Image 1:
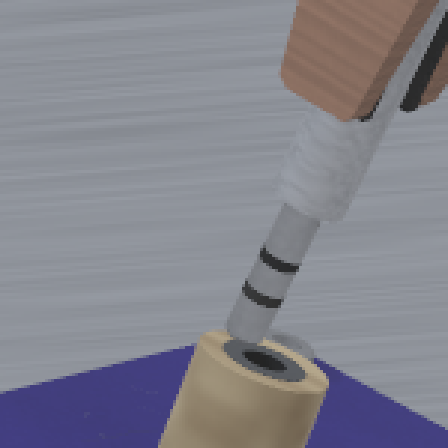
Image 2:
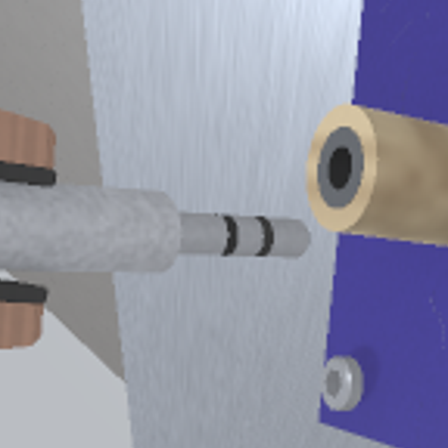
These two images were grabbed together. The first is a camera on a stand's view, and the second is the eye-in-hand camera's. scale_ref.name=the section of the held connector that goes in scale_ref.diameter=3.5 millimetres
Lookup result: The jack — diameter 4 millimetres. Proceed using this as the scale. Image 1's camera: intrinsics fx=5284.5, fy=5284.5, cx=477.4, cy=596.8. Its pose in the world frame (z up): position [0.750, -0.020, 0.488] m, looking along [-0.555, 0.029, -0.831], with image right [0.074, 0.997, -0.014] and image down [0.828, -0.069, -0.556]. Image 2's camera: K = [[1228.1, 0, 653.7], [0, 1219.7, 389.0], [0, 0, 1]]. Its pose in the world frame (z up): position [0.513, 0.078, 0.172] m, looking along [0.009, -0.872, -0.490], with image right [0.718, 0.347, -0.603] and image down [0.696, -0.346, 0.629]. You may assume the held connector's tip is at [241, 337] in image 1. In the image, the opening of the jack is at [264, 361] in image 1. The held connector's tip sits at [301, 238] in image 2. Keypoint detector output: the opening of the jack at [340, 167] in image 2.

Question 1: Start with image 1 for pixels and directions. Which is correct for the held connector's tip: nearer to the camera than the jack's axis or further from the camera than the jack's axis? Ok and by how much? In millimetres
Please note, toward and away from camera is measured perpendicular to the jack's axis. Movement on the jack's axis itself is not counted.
Nearer, 6 mm

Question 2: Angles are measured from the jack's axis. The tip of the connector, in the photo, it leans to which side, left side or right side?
left

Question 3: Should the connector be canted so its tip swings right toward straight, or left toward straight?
Right

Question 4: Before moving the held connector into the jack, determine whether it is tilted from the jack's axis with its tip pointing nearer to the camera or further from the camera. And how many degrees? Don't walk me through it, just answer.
Further, 6 degrees

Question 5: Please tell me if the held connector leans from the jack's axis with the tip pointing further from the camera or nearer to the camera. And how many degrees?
Further, 6 degrees

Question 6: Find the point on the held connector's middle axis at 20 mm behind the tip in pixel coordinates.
[337, 139]

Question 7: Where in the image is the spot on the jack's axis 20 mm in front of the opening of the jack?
[344, 152]

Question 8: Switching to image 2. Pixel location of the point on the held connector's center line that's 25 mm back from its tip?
[21, 226]

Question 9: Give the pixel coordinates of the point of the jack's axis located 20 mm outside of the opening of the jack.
[123, 130]

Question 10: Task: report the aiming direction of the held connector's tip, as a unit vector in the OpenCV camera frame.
[0.60, -0.06, 0.79]

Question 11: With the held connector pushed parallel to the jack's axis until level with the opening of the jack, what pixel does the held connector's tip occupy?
[333, 242]

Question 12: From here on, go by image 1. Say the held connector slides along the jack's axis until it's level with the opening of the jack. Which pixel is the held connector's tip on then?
[228, 372]
